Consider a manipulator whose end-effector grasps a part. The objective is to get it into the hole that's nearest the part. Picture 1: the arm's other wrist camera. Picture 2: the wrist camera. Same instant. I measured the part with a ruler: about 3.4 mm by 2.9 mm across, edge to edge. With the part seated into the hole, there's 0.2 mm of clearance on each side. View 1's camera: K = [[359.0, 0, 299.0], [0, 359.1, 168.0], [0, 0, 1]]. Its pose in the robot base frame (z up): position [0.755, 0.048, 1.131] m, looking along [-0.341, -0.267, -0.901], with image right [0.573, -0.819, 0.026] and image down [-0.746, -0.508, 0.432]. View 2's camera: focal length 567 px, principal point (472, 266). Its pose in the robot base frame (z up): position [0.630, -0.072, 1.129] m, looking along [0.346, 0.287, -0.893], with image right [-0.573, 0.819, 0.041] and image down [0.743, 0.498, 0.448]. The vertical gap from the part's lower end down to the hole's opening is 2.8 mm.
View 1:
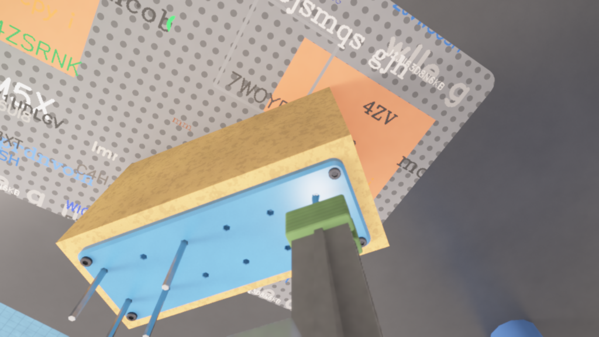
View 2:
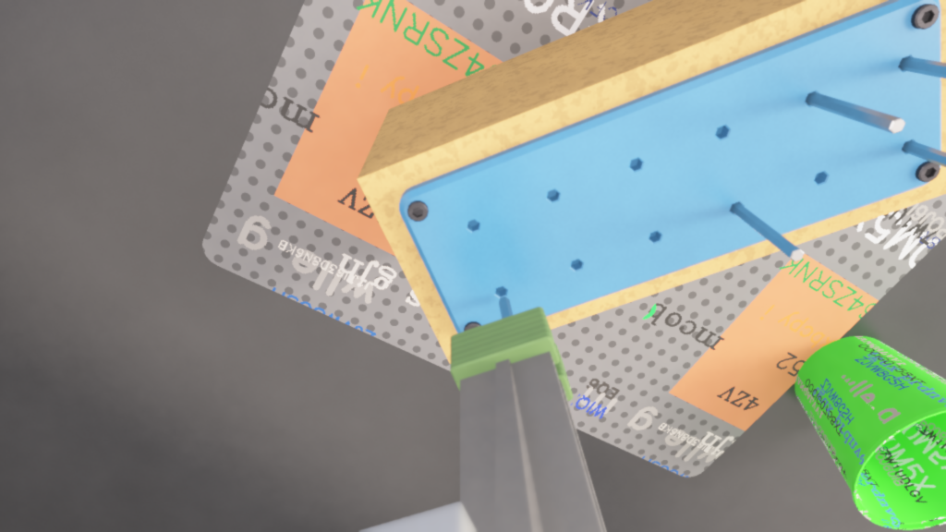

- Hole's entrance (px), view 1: (315, 197)
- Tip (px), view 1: (315, 197)
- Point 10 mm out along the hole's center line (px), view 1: (317, 207)
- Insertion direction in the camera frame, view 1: [-0.03, -0.43, 0.90]
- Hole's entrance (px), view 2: (501, 292)
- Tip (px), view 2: (503, 300)
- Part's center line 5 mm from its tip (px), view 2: (505, 309)
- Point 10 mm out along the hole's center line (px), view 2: (504, 309)
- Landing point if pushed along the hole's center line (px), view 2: (503, 296)
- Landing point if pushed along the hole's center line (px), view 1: (314, 194)

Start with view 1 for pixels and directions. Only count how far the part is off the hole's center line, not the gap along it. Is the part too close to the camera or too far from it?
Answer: Too close

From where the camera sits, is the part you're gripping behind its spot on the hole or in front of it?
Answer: In front

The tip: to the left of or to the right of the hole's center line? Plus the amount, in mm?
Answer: Left, 0.4 mm

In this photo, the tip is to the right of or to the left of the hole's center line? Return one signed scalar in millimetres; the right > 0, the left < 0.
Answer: -0.4

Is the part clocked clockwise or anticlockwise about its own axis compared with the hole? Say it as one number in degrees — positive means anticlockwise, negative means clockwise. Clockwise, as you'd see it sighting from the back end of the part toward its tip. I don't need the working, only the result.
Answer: -3

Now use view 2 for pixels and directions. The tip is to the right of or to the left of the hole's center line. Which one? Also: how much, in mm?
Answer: Right, 0.4 mm
